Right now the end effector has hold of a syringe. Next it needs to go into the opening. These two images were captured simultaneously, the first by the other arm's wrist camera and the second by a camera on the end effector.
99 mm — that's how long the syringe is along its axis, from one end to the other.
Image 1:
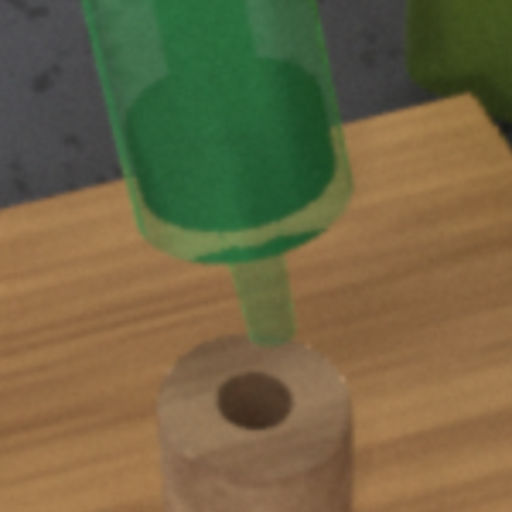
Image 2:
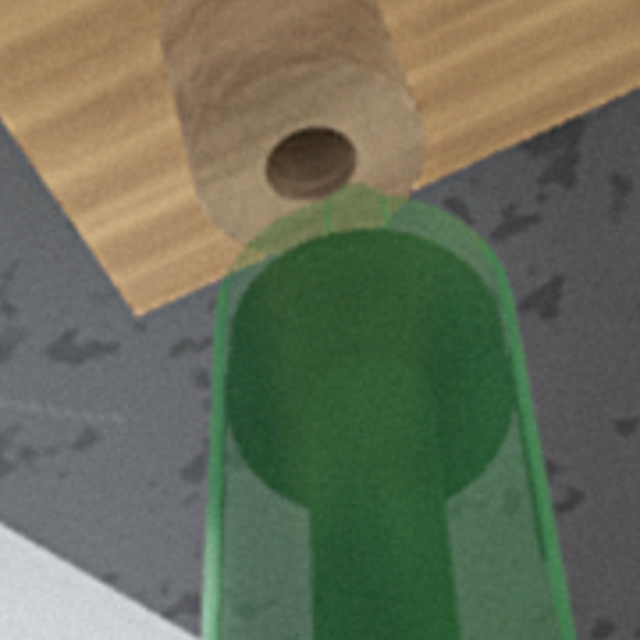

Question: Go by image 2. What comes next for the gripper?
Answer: Tilt the syringe's back end 7° right and 11° to the far side, pivoting on its tip. Shift the syringe 2 mm left and 1 mm to the far side. Then push it straight in.
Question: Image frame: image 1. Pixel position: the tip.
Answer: [273, 332]
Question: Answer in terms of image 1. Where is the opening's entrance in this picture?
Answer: [254, 401]
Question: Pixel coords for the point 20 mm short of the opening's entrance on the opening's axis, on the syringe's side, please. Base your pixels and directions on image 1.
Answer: [249, 223]
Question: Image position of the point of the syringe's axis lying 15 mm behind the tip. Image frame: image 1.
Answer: [238, 179]
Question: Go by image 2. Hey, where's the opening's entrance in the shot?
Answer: [311, 165]
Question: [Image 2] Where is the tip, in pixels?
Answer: [355, 209]
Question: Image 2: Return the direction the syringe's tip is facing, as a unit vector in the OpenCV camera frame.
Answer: [0.01, -0.55, 0.84]
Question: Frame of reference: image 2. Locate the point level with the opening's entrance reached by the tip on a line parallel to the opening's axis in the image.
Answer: [335, 146]
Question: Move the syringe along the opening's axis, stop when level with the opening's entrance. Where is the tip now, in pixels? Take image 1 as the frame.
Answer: [274, 390]
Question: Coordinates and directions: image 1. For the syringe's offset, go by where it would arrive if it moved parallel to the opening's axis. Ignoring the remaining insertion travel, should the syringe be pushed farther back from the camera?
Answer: No.
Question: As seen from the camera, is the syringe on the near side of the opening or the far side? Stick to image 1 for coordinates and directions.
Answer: far
